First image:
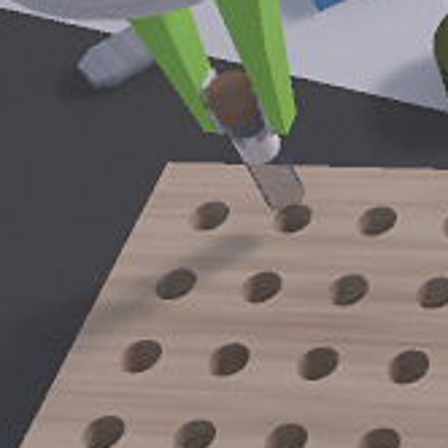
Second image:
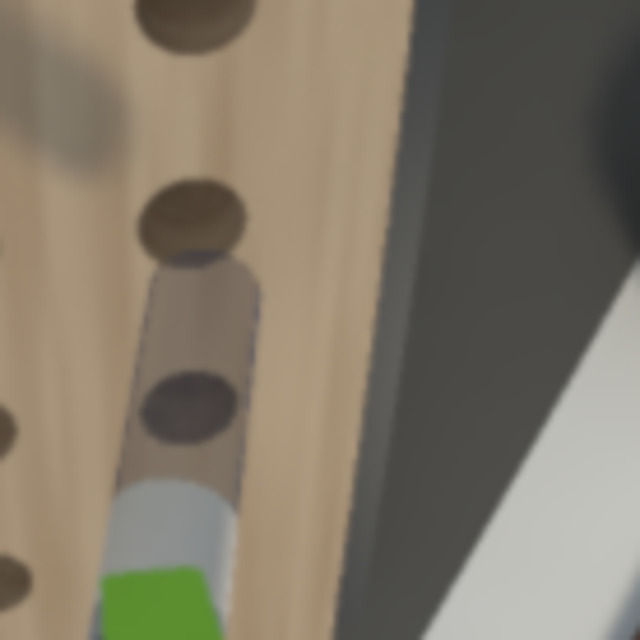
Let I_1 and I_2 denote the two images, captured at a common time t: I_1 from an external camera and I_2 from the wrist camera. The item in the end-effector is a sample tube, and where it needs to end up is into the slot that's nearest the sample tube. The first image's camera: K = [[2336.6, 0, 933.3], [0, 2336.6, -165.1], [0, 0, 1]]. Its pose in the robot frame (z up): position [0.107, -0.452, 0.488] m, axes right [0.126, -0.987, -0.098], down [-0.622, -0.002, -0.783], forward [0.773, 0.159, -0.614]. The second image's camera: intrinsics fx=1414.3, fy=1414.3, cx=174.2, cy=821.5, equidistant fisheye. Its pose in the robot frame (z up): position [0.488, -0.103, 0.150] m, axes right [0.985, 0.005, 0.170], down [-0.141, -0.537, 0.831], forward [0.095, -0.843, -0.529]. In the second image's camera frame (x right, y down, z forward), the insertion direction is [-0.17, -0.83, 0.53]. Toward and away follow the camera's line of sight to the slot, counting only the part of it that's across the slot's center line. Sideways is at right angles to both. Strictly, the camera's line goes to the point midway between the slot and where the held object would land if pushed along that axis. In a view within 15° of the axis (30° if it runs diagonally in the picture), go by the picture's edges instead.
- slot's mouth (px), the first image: (292, 218)
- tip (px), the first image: (285, 195)
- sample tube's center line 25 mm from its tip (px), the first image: (262, 152)
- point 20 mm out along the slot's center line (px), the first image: (272, 167)
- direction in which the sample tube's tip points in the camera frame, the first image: [0.01, 0.58, 0.82]
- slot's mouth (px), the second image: (192, 224)
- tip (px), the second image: (206, 286)
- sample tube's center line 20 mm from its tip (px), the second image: (183, 446)
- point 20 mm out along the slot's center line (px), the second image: (233, 348)
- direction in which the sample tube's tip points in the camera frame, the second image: [0.11, -0.90, 0.43]
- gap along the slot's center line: 9.5 mm
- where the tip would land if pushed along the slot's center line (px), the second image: (188, 231)
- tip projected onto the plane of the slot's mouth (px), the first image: (294, 219)
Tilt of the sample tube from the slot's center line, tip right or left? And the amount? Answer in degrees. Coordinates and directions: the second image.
17 degrees right
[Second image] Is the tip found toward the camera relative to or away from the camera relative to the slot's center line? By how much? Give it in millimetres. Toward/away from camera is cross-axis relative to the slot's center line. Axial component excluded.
0.6 mm away
